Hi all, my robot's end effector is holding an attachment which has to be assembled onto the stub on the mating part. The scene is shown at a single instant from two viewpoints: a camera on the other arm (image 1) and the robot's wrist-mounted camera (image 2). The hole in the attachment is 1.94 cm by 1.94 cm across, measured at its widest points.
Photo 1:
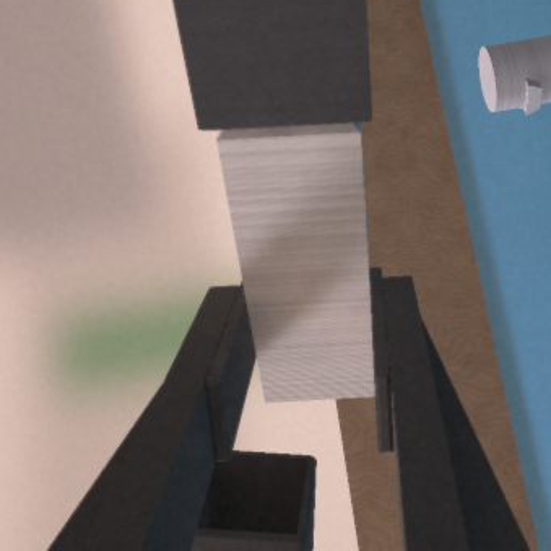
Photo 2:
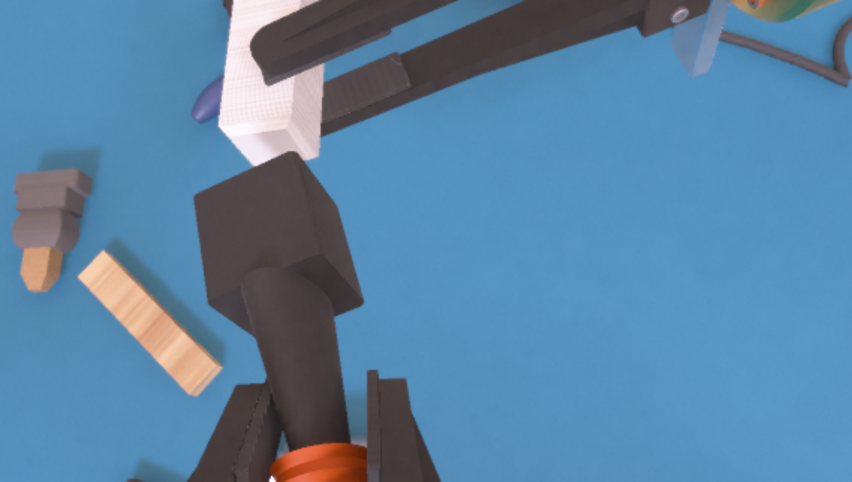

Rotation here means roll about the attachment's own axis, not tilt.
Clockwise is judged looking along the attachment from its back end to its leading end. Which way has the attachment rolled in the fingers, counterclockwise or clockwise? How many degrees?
19° counterclockwise
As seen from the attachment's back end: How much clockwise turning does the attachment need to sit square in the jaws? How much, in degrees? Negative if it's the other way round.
19
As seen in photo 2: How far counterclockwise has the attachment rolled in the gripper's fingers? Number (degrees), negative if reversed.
19
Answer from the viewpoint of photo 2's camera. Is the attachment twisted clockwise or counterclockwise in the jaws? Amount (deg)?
19° counterclockwise
